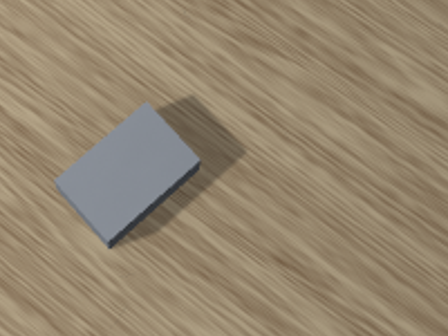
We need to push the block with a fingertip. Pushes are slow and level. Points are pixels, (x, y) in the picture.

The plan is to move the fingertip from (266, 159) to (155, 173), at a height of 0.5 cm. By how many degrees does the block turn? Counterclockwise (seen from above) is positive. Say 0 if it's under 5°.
0
